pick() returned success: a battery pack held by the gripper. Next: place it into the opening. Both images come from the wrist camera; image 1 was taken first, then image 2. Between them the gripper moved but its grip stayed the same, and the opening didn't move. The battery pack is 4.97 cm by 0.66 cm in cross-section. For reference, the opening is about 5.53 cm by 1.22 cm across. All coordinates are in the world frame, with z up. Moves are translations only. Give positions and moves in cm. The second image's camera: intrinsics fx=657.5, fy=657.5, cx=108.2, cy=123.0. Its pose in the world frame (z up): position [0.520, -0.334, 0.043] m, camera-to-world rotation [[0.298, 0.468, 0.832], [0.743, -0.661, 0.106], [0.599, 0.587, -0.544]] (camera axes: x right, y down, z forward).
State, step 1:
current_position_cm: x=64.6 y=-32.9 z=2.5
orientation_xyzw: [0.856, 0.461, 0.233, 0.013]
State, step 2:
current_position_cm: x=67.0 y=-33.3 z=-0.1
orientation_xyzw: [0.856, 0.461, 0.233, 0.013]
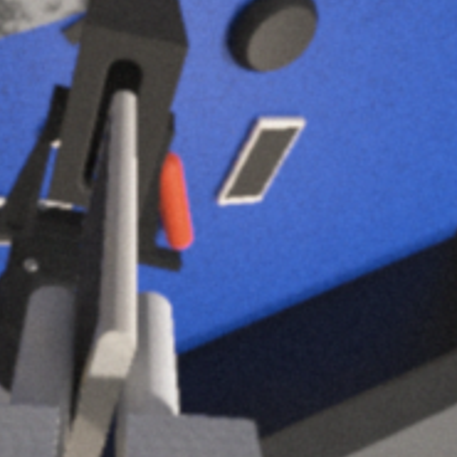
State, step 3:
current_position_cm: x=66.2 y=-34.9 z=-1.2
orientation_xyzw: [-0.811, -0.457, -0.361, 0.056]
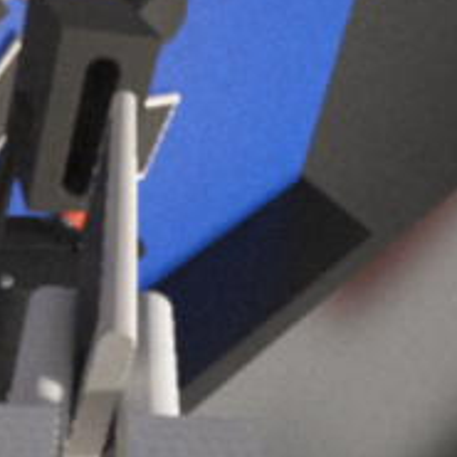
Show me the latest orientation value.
[-0.811, -0.457, -0.361, 0.056]
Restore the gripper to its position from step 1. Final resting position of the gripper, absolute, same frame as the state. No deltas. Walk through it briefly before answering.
Now at x=66.2 y=-34.9 z=-1.2
Move by x=-1.6 y=2.0 z=3.7
x: 66.2 - 1.6 = 64.6
y: -34.9 + 2.0 = -32.9
z: -1.2 + 3.7 = 2.5
Final answer: x=64.6 y=-32.9 z=2.5
